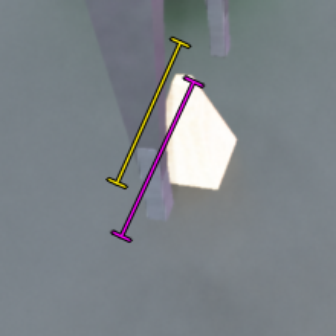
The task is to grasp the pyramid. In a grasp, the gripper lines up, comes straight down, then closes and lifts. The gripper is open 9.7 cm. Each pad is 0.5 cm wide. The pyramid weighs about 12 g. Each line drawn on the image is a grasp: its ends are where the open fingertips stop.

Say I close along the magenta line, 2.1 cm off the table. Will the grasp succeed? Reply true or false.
true
